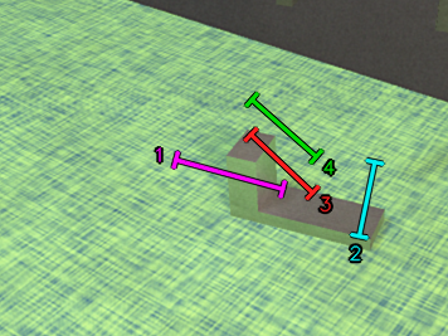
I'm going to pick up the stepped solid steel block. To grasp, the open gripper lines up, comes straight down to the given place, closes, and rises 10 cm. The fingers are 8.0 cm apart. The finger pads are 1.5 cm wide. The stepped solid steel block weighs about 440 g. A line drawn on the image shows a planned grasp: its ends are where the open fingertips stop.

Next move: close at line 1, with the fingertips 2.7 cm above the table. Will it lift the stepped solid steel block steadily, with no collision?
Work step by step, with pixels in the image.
Open fingertips: (175, 159) and (282, 189)
Way in: clear.
The fingers overlap it by 2.2 cm from their tips.
Width at the pads: 2.0 cm
Once gripped, the pads press on it head-on.
Weight: about 440 g
Center of mass: (282, 193), 2.2 cm horizontally from the middle of where it's gripped
The pads can hold that.
Answer: Yes
